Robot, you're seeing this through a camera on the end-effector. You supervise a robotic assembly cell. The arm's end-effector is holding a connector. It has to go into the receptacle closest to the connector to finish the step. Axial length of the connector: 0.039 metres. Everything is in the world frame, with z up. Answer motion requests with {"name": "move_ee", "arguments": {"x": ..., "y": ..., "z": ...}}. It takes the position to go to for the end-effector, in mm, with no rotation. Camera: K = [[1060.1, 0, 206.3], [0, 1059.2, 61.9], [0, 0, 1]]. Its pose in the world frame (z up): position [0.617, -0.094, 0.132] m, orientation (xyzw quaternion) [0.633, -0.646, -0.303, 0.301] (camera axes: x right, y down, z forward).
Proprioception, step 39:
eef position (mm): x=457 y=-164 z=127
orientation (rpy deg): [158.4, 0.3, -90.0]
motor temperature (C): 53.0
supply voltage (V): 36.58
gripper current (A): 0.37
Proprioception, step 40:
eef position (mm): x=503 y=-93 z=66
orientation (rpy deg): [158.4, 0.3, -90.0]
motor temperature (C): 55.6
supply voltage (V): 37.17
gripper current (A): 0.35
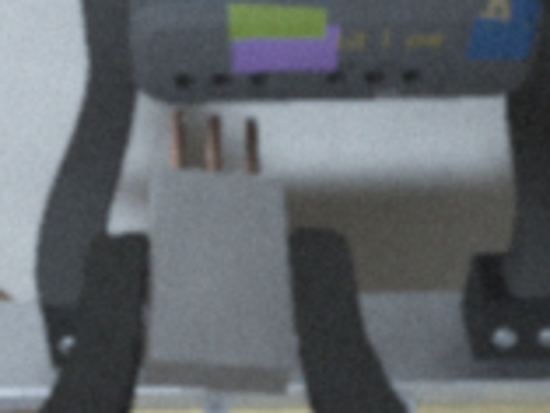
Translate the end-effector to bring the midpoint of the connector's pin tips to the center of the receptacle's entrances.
{"name": "move_ee", "arguments": {"x": 508, "y": -94, "z": 64}}
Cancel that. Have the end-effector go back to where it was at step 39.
{"name": "move_ee", "arguments": {"x": 457, "y": -164, "z": 127}}
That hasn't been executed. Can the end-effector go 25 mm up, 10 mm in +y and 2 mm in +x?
{"name": "move_ee", "arguments": {"x": 505, "y": -83, "z": 91}}
